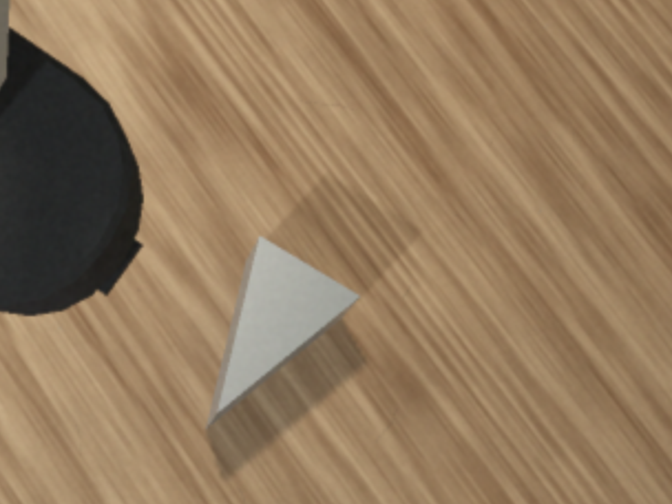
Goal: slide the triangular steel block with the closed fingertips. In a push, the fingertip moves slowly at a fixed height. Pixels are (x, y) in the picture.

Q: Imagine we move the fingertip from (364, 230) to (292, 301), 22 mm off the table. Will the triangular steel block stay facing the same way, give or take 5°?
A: Yes
